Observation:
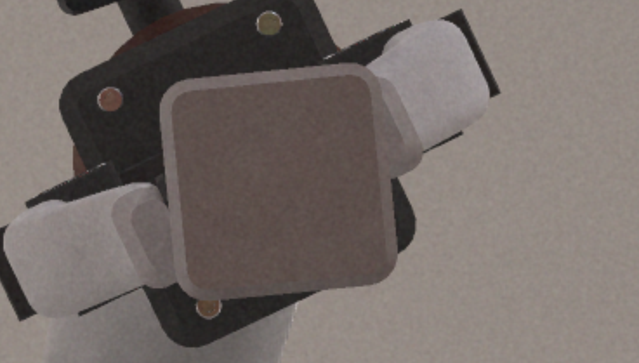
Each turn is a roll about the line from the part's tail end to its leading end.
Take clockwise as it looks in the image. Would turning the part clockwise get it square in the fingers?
No
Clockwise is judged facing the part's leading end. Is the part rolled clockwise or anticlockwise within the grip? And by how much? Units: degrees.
Clockwise, 20°
